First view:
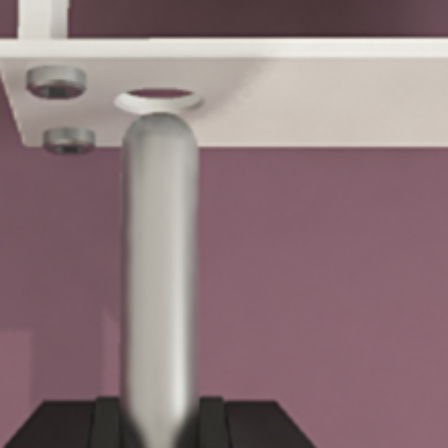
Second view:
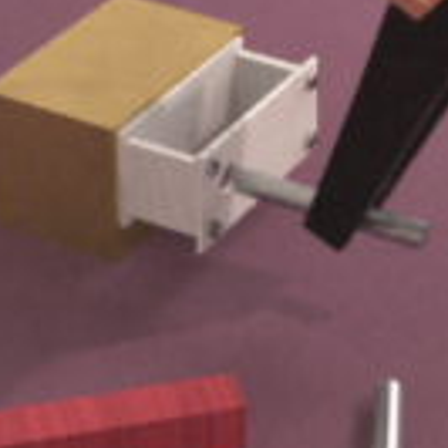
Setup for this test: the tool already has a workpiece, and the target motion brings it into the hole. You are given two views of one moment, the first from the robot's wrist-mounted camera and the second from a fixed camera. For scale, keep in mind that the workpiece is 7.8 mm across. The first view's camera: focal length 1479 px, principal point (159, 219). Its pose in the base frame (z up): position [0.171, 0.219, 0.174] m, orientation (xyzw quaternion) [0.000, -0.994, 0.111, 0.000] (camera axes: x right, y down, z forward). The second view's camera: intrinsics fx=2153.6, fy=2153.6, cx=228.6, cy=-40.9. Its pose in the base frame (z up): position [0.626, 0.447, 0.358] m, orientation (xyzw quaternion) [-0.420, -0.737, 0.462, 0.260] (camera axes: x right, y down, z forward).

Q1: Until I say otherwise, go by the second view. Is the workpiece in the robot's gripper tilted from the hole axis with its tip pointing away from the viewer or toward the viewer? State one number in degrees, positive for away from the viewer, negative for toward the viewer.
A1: 0
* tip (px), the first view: (159, 113)
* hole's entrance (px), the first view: (159, 101)
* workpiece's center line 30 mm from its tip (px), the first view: (159, 410)
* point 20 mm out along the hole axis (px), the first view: (159, 295)
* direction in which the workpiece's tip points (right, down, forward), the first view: [0.00, -0.98, 0.22]
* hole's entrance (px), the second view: (229, 177)
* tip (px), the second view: (233, 178)
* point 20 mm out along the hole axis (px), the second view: (289, 196)
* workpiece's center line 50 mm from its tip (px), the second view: (388, 226)
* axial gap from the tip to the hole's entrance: 1.3 mm
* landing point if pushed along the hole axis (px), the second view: (229, 176)
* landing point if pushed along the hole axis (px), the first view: (159, 101)
